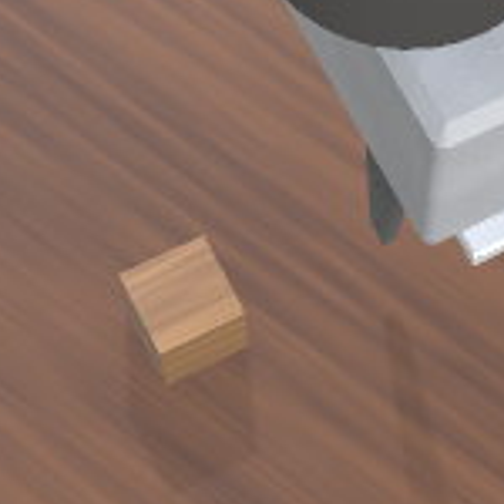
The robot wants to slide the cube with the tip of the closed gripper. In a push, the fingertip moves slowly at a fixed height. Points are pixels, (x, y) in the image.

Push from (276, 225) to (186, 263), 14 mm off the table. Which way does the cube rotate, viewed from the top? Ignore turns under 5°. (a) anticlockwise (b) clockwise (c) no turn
a

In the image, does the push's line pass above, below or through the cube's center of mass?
Above it

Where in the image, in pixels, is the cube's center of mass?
(184, 311)

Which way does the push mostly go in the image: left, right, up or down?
left
